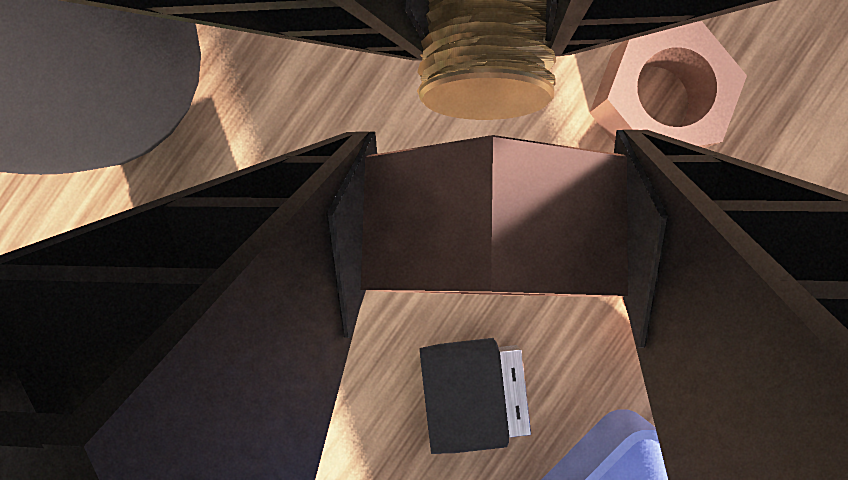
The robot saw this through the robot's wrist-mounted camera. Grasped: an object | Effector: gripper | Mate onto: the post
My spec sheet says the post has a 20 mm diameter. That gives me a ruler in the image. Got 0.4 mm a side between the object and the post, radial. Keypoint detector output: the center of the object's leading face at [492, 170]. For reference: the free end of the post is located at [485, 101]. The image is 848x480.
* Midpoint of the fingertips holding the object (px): [492, 185]
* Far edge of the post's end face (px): [485, 119]
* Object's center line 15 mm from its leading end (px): [491, 279]
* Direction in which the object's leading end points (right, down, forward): [0.02, -0.99, 0.10]
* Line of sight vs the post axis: 71°
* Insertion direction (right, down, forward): [0.02, -0.99, 0.10]
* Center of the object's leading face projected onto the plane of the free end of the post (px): [493, 97]

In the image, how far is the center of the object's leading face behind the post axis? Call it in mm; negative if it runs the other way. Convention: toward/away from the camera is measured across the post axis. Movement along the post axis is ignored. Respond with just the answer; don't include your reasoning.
-1.5

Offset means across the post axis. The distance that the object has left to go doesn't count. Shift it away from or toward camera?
Away
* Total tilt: 0°
